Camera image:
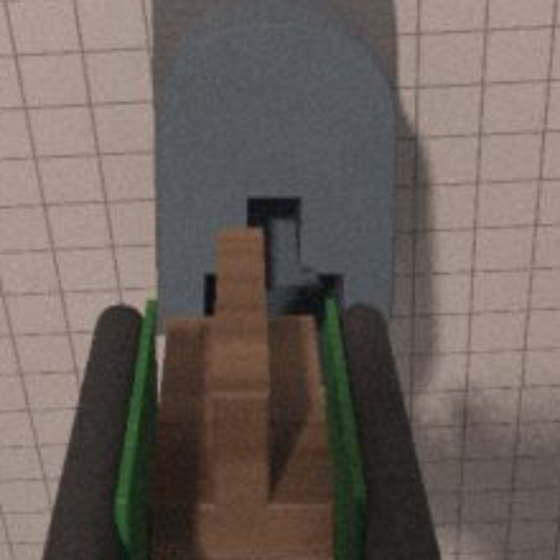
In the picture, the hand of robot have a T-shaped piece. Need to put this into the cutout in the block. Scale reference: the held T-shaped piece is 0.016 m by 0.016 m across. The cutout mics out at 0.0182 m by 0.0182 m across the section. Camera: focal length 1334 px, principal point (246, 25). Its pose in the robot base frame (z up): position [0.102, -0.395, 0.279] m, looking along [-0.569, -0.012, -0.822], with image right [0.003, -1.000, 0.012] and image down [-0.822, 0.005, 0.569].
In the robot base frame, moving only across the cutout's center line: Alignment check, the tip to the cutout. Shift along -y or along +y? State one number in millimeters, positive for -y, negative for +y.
4

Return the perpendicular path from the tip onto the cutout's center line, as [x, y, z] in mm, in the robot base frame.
[-5.4, -4.4, 2.4]

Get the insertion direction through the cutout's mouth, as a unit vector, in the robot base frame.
[-0.40, 0.00, -0.91]

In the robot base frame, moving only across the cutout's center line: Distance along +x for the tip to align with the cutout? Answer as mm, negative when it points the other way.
-5

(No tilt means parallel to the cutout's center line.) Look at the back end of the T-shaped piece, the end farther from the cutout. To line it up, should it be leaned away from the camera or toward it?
Toward it

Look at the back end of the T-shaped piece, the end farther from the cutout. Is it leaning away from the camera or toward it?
Away

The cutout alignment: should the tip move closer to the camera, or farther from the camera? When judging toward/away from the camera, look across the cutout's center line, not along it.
farther

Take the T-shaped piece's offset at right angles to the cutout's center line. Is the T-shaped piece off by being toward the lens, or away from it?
Toward the lens, 6 mm.

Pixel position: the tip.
(240, 295)

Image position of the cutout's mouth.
(273, 264)

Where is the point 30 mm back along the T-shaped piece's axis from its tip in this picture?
(241, 441)

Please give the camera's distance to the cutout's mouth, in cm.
17.5 cm

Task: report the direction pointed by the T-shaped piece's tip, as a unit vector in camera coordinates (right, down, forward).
[-0.01, -0.23, 0.97]

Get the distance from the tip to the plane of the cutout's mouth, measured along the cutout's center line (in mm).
25 mm

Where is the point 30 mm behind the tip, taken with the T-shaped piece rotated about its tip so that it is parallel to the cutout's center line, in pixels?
(243, 426)

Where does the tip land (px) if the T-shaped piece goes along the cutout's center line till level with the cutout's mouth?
(239, 220)

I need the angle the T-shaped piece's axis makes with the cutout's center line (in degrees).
3 deg
